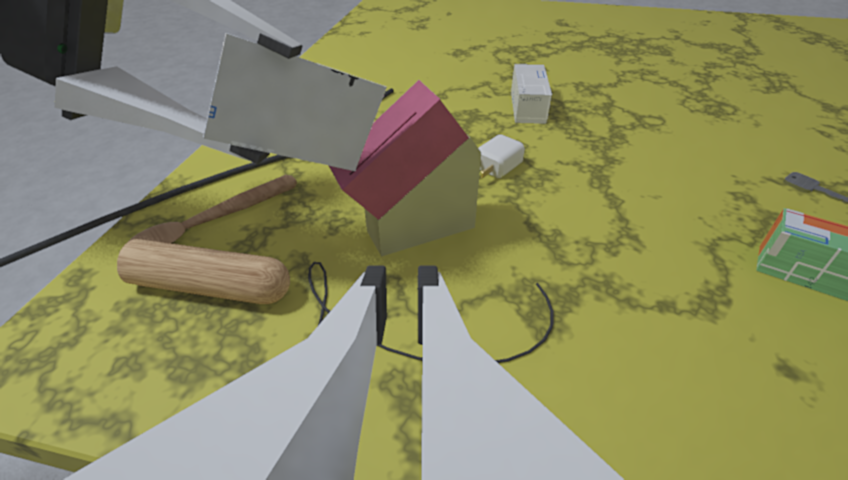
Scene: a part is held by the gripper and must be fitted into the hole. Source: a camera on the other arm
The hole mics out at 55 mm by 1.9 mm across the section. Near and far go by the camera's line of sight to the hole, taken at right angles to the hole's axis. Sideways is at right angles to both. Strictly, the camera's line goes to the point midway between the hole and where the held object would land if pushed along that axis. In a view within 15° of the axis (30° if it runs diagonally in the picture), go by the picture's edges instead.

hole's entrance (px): (382, 143)
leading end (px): (370, 130)
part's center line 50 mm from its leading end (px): (286, 107)
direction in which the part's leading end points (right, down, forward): [0.83, 0.12, 0.55]
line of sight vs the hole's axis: 55 deg
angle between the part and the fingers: 32 deg
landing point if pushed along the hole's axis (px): (382, 143)
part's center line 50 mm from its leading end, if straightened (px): (310, 70)
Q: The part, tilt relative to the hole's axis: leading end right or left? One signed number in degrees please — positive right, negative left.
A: +28
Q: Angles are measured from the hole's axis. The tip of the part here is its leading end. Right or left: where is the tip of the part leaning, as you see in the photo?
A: right
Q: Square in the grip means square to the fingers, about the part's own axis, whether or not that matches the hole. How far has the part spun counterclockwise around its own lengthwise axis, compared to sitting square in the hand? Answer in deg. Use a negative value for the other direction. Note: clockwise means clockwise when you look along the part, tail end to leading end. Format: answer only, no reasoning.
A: +3
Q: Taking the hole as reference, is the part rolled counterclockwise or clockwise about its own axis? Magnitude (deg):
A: counterclockwise, 2 deg
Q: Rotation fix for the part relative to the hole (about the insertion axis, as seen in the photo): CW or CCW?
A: CW
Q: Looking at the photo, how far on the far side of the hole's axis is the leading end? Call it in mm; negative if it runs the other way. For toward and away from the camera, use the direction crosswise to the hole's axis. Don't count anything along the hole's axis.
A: 0.0
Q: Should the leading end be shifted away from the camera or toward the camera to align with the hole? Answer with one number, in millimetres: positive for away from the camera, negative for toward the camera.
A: 0.0
